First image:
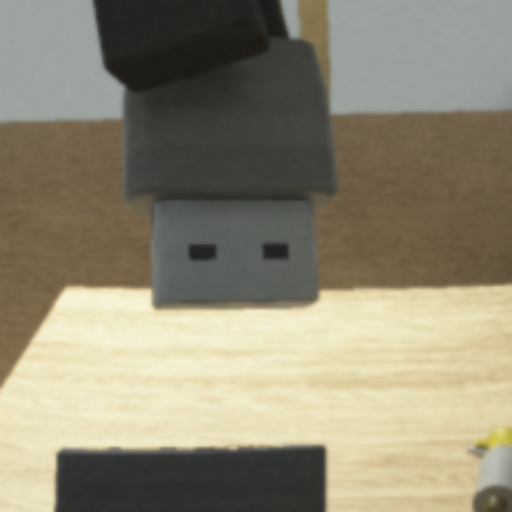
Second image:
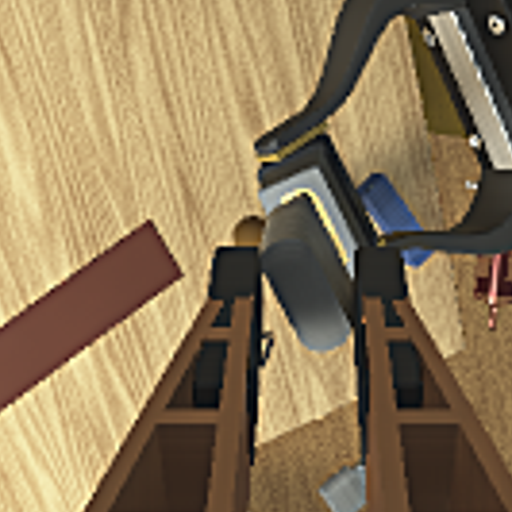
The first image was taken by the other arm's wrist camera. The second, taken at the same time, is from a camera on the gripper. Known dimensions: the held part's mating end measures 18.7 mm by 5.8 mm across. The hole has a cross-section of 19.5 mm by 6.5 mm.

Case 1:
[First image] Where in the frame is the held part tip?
(236, 306)

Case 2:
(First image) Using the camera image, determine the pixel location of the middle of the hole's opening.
(185, 448)

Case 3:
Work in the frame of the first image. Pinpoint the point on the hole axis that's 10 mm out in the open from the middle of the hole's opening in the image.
(186, 360)

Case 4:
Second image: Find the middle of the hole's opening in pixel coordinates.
(314, 233)

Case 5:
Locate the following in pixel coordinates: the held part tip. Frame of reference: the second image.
(314, 233)

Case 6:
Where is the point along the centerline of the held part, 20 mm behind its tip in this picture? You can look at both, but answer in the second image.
(309, 272)

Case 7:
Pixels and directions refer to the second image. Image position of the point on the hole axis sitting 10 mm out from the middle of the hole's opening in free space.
(311, 250)

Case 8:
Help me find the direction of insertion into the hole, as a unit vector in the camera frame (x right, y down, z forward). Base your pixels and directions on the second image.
[0.06, -0.43, 0.90]

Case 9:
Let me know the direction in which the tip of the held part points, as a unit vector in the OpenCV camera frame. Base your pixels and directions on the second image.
[0.06, -0.44, 0.90]

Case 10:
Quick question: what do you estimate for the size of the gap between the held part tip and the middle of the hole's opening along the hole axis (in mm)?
15.7

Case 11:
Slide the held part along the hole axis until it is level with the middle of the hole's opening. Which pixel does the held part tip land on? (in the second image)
(318, 207)

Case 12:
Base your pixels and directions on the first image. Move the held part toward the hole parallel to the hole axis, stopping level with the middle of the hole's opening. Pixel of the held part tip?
(237, 447)

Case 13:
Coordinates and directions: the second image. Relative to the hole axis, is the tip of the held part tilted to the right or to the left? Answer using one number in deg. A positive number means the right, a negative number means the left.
0

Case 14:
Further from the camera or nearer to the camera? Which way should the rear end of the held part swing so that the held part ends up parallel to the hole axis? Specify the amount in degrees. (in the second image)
0°

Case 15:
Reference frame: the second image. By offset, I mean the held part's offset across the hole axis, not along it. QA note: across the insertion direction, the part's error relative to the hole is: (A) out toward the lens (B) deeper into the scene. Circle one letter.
A

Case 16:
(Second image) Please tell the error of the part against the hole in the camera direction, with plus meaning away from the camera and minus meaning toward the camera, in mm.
-6.3 mm

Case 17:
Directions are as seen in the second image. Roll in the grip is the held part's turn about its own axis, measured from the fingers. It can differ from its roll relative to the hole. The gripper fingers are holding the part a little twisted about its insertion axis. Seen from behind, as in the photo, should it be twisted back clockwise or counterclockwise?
Clockwise
